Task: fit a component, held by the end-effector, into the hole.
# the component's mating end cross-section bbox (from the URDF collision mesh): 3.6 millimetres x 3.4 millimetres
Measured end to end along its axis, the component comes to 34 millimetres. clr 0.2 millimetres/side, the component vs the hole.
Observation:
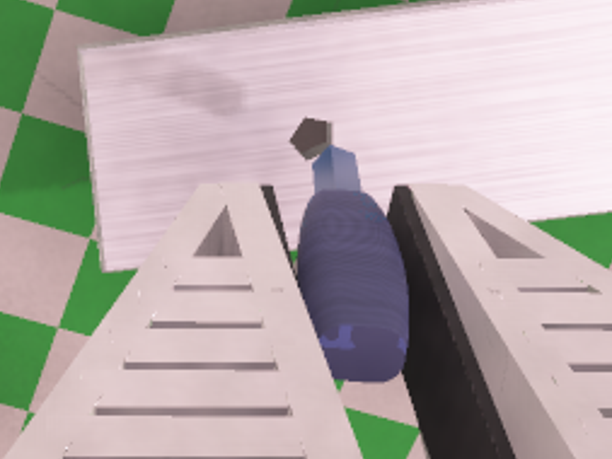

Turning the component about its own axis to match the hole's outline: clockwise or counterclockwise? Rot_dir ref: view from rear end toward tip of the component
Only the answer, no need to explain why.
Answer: Counterclockwise
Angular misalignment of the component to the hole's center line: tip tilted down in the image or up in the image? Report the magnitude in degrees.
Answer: 1.4° up
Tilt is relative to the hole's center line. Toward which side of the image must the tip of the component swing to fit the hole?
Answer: Left
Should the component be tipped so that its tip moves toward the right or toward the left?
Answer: Its tip should move toward the left.
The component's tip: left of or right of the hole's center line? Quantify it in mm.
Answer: 0.2 mm right
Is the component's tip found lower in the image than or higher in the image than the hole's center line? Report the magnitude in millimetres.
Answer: 0.1 mm higher
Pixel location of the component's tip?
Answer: (334, 164)
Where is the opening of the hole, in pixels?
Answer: (312, 138)
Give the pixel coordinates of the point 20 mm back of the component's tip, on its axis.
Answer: (347, 259)
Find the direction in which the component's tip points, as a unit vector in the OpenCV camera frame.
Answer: [0.17, -0.44, 0.88]
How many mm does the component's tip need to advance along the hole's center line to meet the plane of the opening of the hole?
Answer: 7.7 mm
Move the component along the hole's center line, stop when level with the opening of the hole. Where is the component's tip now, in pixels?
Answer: (314, 137)
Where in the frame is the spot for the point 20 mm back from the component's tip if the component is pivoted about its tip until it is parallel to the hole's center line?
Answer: (402, 254)
